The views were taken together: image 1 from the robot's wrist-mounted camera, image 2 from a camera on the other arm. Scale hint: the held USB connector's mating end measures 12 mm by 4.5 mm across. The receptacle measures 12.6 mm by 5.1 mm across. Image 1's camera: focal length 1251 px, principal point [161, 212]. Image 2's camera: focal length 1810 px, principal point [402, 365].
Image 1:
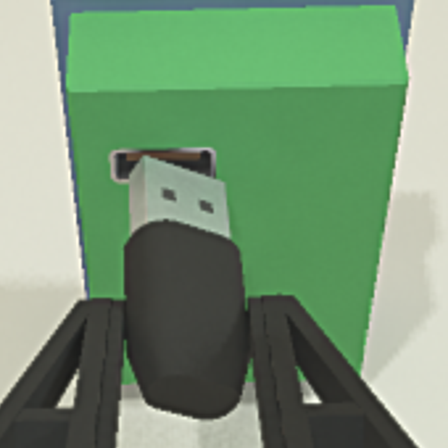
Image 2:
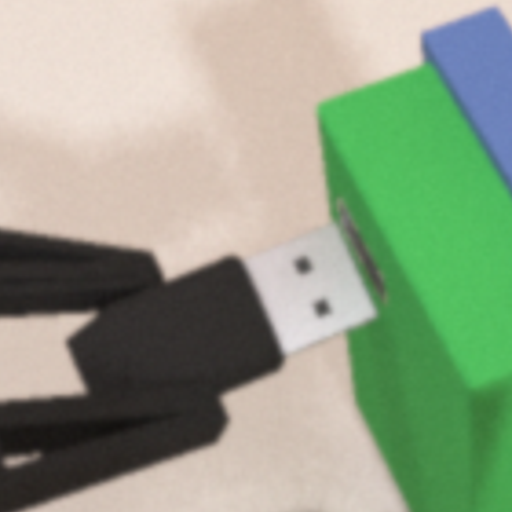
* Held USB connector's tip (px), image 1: [176, 178]
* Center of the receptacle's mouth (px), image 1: [163, 165]
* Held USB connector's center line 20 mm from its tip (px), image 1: [185, 301]
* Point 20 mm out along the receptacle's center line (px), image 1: [164, 287]
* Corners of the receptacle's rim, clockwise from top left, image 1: [113, 152], [212, 150], [212, 177], [115, 179]
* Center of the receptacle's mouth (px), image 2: [362, 250]
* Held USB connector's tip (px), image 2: [354, 270]
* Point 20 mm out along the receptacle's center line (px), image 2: [201, 312]
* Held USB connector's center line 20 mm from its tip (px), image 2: [195, 337]
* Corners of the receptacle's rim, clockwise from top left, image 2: [339, 198], [382, 278], [384, 303], [342, 224]
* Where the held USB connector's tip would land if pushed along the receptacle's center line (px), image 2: [368, 265]
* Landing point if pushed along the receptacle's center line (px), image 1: [176, 169]
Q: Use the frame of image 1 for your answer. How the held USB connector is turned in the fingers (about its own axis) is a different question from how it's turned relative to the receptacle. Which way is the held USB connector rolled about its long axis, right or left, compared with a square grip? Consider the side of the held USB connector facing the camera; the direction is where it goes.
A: Right
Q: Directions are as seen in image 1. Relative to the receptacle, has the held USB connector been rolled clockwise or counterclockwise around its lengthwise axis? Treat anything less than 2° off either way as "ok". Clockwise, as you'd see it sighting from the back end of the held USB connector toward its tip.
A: Clockwise
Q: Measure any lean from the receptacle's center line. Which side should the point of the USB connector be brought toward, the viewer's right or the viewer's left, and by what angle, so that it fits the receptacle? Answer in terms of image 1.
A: The viewer's right, 2.2°
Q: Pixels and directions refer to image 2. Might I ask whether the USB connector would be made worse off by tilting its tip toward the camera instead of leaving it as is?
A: No
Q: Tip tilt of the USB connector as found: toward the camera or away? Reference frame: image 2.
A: As found, the tip is tilted 1.6° away from the camera.
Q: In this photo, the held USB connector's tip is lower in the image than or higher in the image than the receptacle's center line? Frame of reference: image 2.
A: Lower
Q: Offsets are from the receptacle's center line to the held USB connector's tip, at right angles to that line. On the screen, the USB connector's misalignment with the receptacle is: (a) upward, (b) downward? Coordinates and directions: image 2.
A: (b) downward
